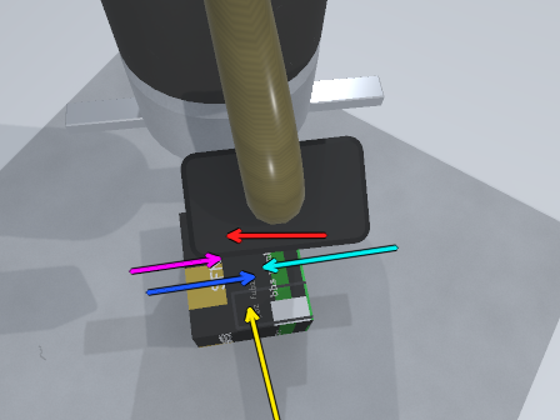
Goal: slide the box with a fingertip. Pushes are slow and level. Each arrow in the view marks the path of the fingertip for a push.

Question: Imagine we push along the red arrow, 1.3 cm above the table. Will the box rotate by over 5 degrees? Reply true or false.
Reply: true
